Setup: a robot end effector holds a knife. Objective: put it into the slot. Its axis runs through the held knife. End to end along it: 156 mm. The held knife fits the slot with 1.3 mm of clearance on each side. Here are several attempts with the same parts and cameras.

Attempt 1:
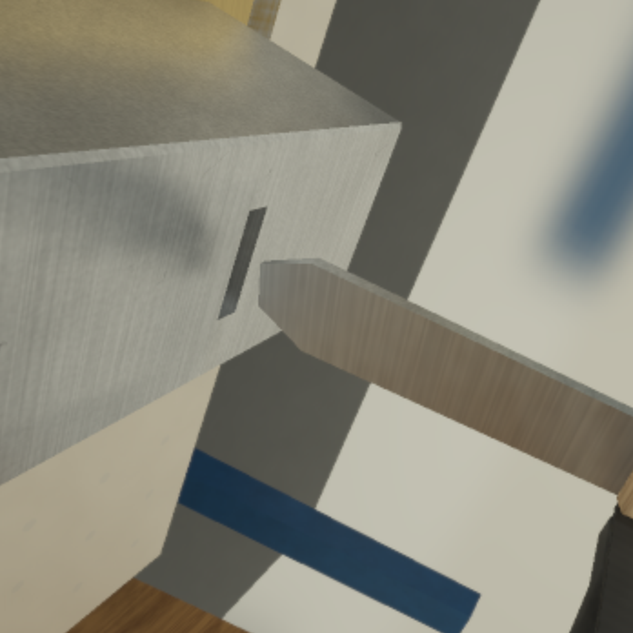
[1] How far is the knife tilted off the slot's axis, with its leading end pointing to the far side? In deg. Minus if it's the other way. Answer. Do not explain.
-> 3

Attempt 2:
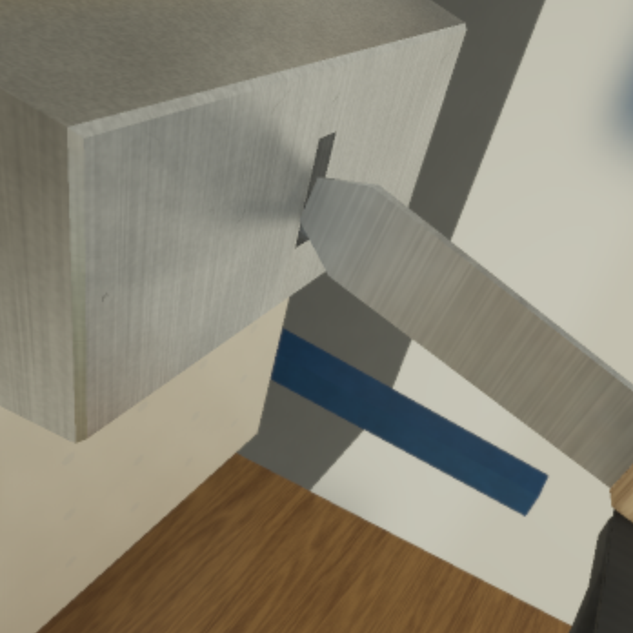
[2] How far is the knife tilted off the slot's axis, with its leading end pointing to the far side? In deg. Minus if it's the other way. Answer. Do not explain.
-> 2

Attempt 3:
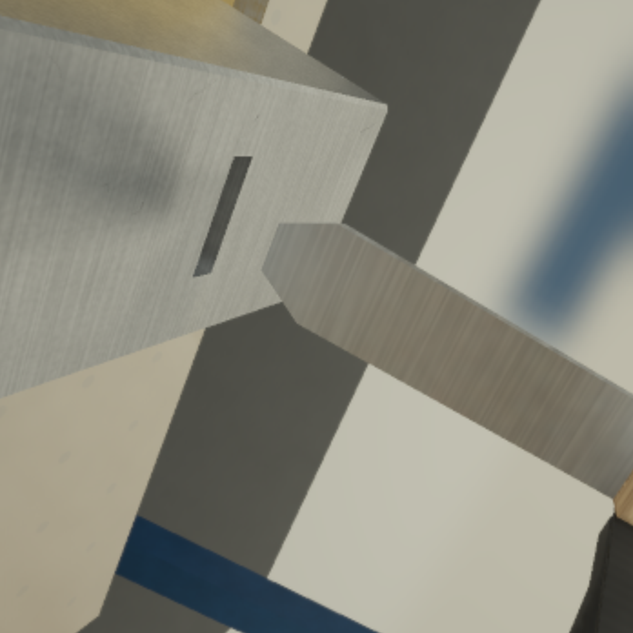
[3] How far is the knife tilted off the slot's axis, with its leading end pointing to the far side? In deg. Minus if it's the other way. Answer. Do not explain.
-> 0

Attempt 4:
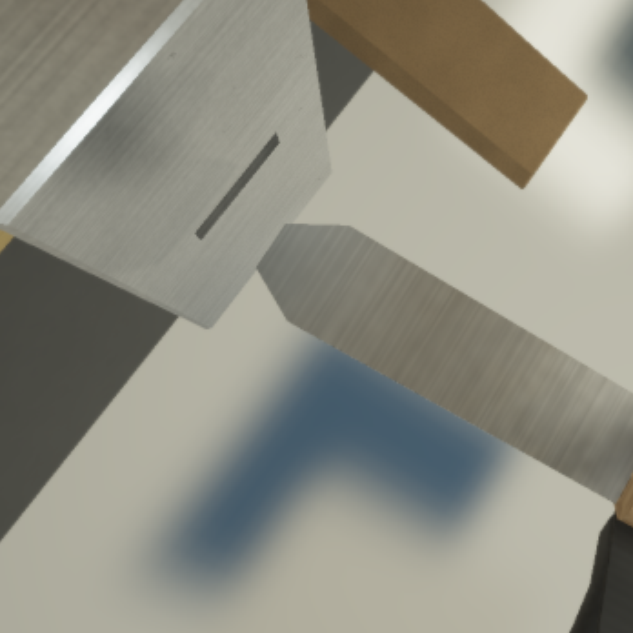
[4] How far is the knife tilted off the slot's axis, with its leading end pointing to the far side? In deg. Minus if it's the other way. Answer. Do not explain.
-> 11

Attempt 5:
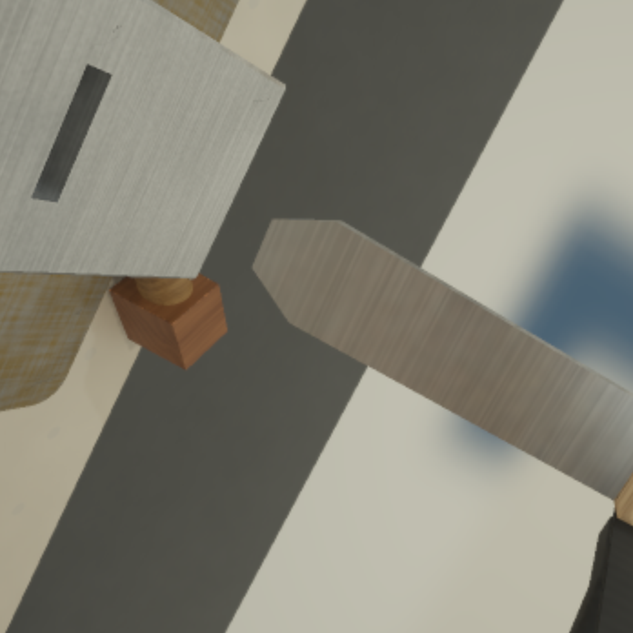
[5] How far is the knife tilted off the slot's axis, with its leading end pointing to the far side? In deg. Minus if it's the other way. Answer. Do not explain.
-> -4

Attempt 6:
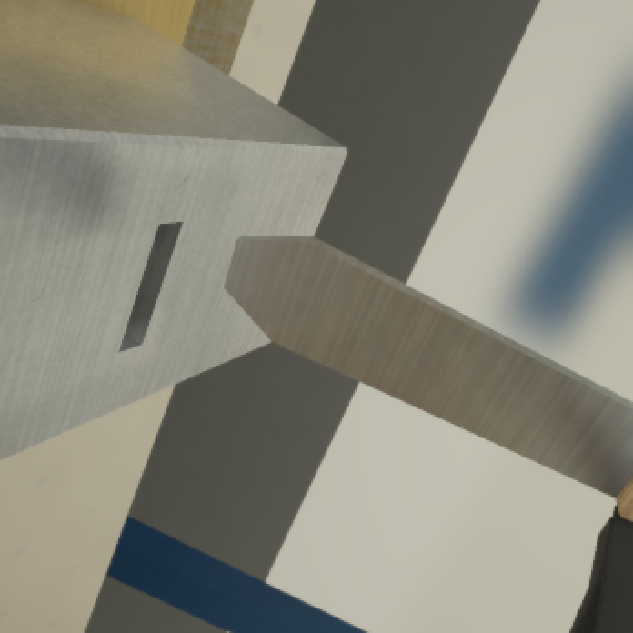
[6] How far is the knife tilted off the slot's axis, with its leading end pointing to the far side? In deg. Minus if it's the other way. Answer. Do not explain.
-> -10

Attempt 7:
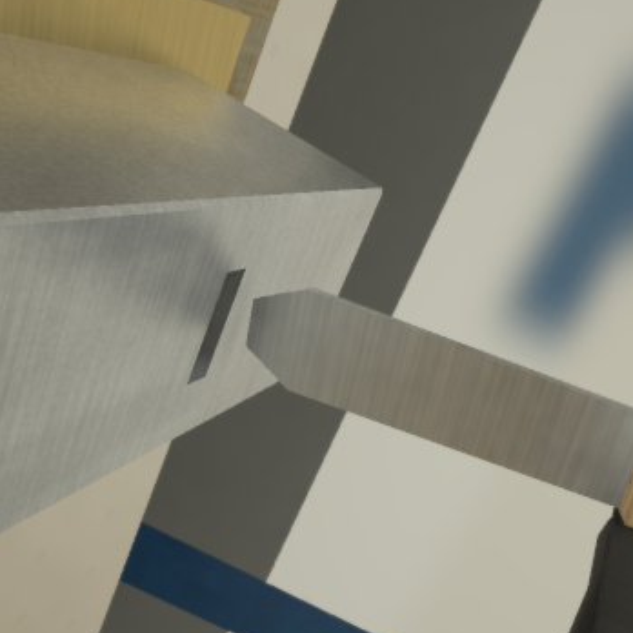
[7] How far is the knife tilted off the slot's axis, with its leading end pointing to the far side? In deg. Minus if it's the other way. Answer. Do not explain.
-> 5

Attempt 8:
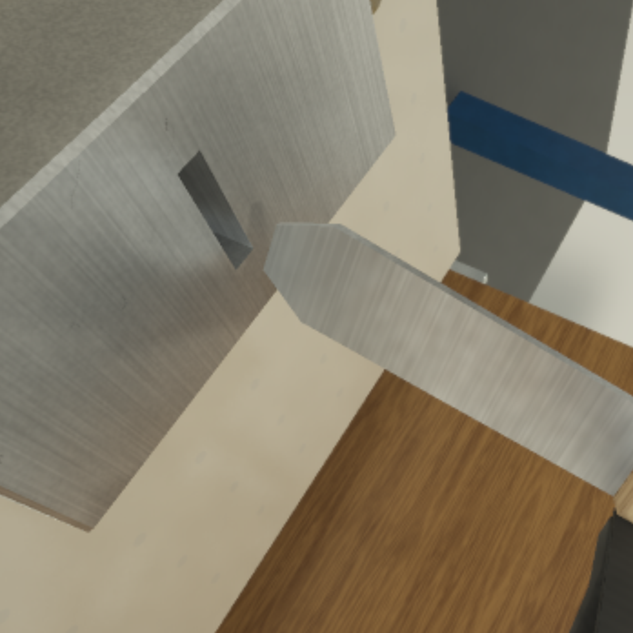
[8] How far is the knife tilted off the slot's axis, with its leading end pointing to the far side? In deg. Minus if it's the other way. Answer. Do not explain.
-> -8
